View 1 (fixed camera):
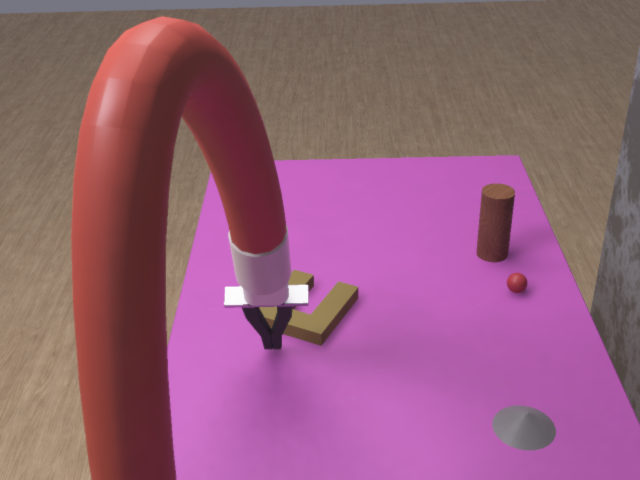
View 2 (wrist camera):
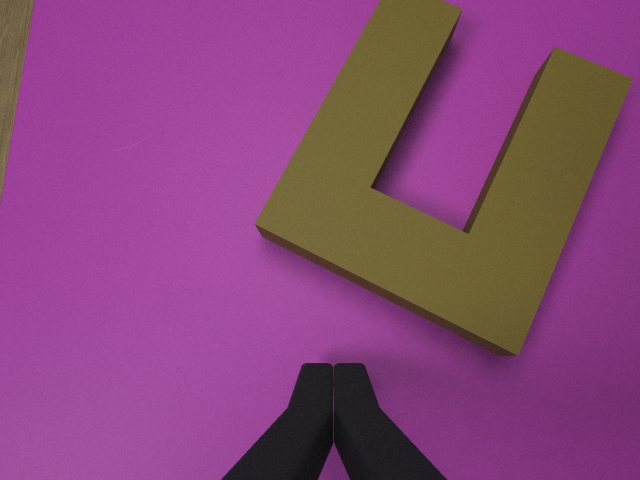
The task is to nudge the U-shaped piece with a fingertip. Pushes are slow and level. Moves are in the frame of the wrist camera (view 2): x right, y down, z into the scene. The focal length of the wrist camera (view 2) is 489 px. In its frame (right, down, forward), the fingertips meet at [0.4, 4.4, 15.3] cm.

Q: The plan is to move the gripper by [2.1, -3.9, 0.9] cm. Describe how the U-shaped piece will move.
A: It slides along with almost no turn.

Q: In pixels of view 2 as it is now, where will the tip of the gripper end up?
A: [397, 255]
